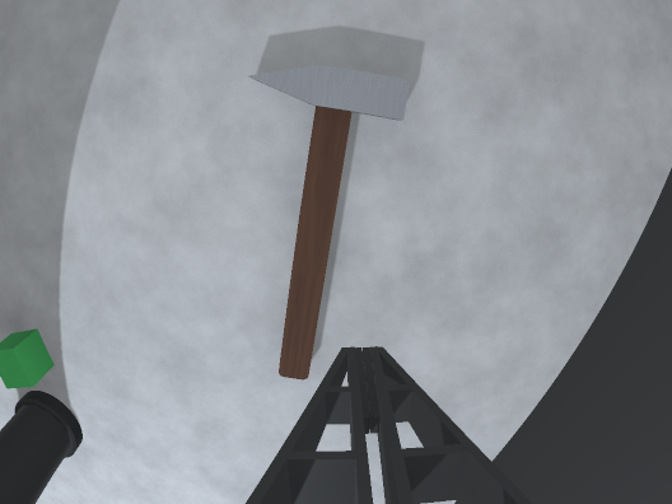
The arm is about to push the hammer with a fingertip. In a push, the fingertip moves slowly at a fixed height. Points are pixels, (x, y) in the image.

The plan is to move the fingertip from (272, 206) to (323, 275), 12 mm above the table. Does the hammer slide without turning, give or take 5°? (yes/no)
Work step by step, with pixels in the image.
In the image, it goes mostly down.
The center of mass is at (338, 109).
The push's line passes left of the center of mass.
Pushing down, left of the center of mass, turns it counterclockwise.
Answer: no
